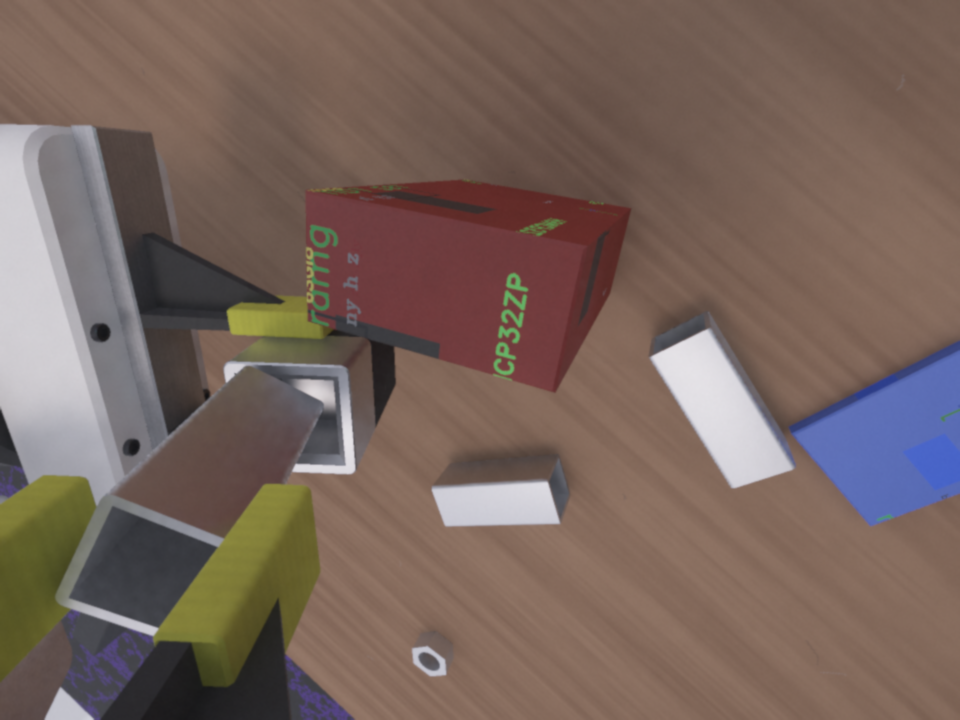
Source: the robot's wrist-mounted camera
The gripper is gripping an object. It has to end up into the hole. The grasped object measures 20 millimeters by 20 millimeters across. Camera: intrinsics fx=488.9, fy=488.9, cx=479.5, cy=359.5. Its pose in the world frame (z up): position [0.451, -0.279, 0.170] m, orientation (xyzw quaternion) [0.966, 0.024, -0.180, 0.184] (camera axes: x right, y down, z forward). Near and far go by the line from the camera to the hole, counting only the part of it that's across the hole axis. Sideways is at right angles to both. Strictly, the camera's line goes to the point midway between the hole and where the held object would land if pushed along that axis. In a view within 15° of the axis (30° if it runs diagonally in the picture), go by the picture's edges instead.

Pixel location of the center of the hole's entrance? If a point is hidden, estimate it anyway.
(292, 421)
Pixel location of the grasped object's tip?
(267, 417)
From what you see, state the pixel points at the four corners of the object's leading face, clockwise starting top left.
(244, 363), (326, 403), (289, 468), (209, 432)
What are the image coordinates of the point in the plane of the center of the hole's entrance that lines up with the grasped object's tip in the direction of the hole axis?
(274, 410)
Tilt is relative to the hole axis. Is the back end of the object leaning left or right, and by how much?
Right, 4°
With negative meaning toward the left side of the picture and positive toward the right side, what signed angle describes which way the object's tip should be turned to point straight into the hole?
+4°
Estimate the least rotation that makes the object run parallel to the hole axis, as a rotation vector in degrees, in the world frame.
[2, -7, -1]
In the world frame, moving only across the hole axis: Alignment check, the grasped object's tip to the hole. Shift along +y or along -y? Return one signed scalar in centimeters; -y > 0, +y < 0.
0.29
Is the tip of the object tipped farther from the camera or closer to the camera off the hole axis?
Farther
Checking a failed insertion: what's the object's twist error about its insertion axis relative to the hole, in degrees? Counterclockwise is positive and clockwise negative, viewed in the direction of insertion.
-31°
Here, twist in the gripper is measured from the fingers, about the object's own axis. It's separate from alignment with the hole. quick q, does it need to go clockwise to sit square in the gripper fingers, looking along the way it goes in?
no
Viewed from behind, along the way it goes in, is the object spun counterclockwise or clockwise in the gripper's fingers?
clockwise
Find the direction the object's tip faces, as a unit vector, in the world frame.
[-0.45, -0.04, -0.89]
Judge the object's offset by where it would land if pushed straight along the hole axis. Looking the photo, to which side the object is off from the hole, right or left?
Left
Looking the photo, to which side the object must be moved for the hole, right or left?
Right
